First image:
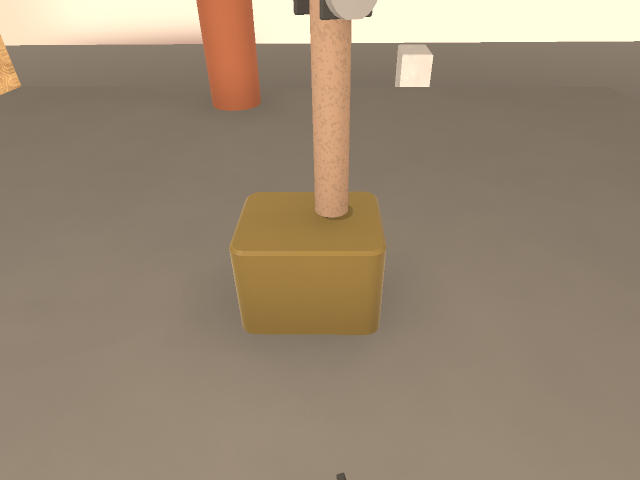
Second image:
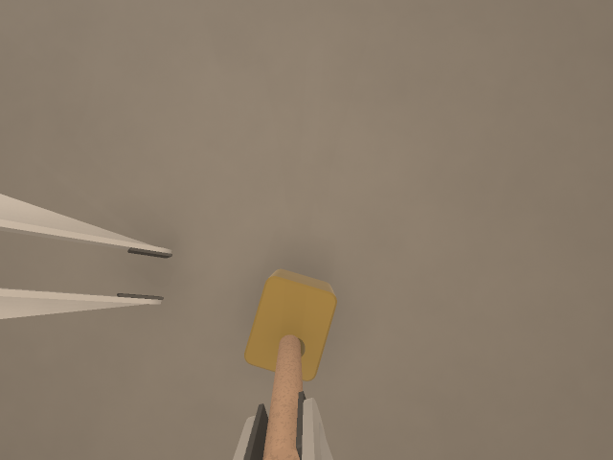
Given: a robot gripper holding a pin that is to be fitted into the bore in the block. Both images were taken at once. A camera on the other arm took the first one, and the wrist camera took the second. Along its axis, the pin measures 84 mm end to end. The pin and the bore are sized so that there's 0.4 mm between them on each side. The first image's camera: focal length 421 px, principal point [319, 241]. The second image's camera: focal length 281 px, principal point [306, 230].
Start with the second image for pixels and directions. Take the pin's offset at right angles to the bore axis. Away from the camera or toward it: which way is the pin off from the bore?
toward
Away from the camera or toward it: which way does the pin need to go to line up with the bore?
away
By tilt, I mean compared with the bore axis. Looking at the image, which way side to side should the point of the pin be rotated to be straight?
Right
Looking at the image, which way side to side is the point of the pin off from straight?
Left
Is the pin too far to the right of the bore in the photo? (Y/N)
N
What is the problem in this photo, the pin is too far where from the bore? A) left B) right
A
